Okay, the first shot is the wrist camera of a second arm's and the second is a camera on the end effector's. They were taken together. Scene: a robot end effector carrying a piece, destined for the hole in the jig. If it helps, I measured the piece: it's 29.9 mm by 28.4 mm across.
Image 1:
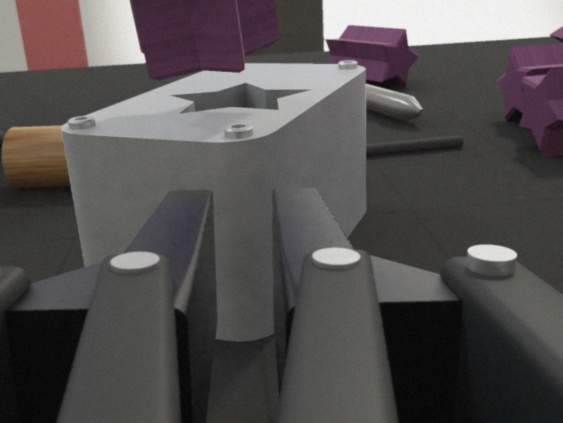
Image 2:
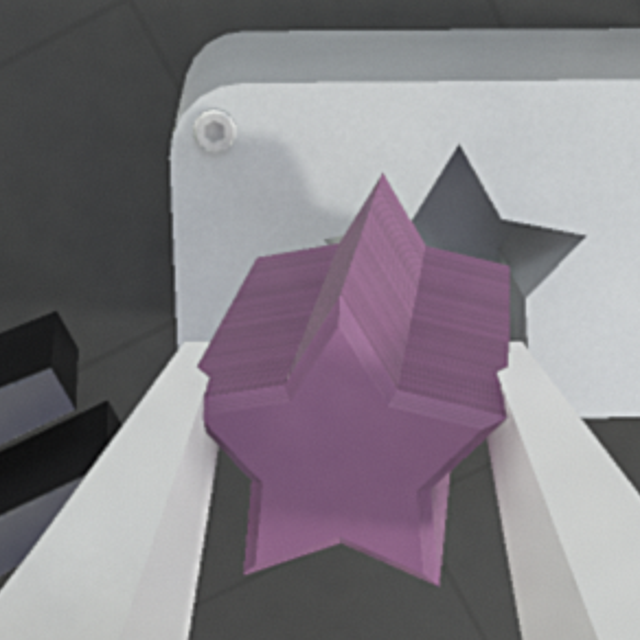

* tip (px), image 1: [207, 58]
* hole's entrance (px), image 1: [237, 97]
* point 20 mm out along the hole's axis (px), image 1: [230, 4]
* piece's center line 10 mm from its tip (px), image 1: [198, 9]
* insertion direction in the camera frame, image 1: [0.05, 0.93, 0.36]
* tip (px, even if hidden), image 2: [382, 297]
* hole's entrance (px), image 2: [454, 278]
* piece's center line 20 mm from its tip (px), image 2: [366, 360]
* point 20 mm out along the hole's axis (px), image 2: [478, 335]
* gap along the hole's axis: 10 mm
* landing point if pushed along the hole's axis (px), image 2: [375, 270]
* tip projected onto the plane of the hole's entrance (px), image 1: [211, 107]

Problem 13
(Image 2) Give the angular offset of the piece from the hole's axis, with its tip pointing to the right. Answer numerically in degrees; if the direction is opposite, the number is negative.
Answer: 10

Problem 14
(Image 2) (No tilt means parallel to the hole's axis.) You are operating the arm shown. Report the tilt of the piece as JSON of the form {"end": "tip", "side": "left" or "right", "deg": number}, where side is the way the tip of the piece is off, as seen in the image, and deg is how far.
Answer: {"end": "tip", "side": "right", "deg": 10}

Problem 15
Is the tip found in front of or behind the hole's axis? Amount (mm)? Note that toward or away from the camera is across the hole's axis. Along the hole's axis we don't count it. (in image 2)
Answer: 5 mm in front

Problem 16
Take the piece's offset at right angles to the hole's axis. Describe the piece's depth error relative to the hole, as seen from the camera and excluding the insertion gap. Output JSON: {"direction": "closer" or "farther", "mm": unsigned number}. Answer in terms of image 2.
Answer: {"direction": "closer", "mm": 5}

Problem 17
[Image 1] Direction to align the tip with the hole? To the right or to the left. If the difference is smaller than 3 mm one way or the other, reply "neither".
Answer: right

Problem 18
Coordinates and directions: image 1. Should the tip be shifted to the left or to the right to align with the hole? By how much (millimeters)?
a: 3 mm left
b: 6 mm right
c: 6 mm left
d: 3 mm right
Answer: b
